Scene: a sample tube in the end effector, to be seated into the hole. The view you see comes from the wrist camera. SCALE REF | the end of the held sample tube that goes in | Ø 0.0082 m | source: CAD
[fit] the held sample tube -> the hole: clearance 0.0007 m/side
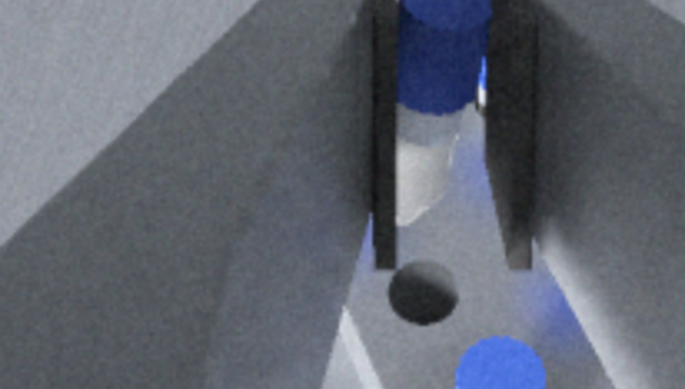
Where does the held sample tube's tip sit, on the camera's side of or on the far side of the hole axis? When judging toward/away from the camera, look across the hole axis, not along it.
Camera's side
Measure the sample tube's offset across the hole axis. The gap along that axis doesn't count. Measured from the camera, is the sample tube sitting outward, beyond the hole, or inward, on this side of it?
Inward
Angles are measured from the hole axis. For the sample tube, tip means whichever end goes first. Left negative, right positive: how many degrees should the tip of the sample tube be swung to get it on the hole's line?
10°
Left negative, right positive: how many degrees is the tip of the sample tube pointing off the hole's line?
-10°
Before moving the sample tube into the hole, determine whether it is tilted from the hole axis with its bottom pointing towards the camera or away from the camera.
Towards
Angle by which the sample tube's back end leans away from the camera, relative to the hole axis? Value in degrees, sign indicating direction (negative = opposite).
8
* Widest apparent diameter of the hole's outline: 72 px
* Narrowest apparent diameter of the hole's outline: 65 px
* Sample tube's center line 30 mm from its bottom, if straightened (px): [393, 80]
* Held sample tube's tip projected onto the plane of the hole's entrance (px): [409, 299]
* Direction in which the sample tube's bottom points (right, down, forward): [-0.11, 0.71, 0.70]
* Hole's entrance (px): [423, 292]
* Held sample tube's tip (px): [403, 219]
